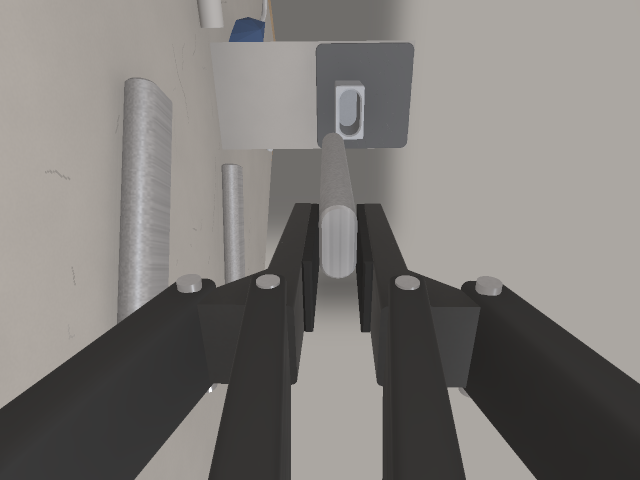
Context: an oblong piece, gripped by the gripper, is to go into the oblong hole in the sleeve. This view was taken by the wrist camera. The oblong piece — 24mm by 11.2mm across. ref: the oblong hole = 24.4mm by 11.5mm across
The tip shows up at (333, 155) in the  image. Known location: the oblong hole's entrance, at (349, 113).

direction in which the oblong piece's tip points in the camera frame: [0.01, -0.44, 0.90]

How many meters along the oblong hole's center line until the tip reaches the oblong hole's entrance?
Can't tell exactly when looking along the axis: about 0.0050 to 0.0300 m. A look from the side would help.
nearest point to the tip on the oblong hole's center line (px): (352, 120)
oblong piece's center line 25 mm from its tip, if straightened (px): (333, 168)
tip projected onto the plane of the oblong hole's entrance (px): (332, 145)

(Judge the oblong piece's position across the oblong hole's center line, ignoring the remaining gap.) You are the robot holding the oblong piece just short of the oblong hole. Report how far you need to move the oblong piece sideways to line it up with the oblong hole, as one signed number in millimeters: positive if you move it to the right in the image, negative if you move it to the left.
+9.4 mm

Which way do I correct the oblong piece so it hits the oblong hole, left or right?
right

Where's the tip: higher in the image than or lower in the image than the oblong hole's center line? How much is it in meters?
0.0179 m lower
